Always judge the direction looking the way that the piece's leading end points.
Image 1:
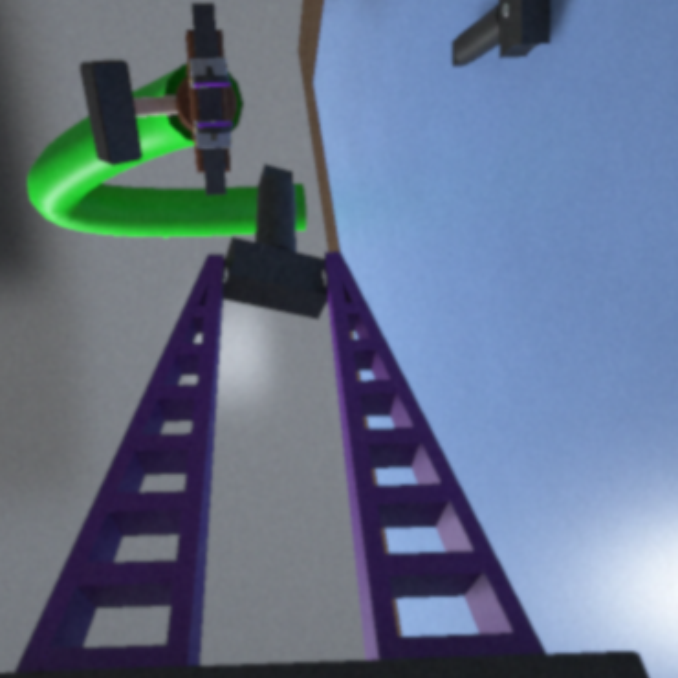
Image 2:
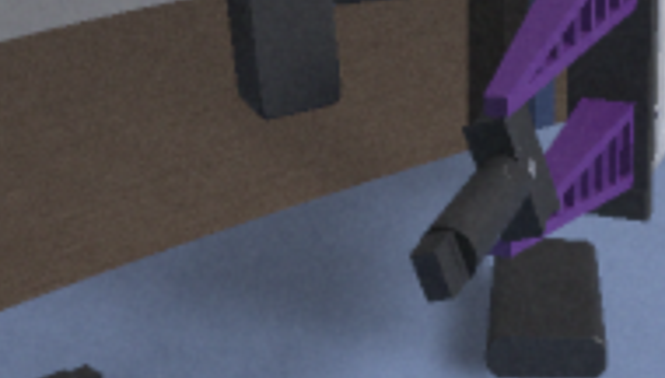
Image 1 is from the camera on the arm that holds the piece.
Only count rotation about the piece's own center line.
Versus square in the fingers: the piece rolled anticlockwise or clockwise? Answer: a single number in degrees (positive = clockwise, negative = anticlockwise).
17.6
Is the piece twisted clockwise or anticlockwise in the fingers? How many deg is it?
17.6 degrees clockwise
